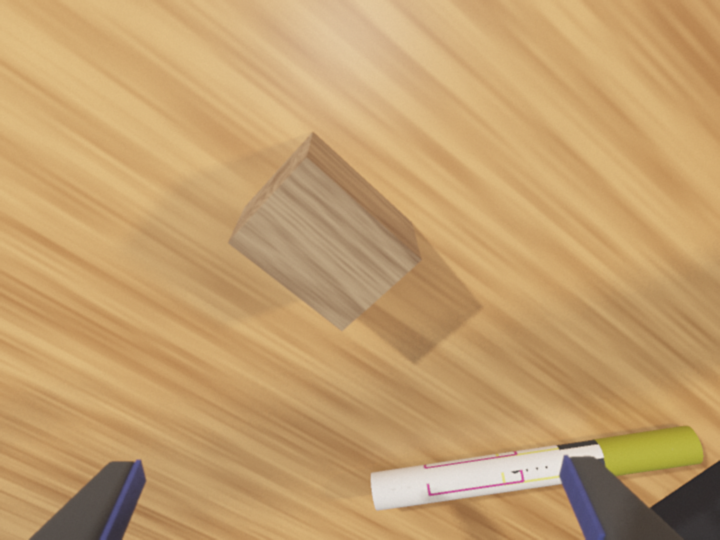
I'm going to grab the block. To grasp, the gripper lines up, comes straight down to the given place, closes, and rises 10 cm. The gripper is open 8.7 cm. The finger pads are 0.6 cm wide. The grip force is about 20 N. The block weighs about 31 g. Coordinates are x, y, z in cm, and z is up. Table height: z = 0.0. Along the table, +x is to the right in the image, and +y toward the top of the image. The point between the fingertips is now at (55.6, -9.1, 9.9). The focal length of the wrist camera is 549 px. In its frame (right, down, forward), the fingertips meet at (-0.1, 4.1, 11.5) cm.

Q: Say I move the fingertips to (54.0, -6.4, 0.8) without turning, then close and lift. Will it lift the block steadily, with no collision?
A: No

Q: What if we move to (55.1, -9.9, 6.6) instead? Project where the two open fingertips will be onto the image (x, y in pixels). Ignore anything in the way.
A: (171, 395) and (495, 392)

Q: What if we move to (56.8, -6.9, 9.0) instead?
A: (196, 359) and (622, 355)
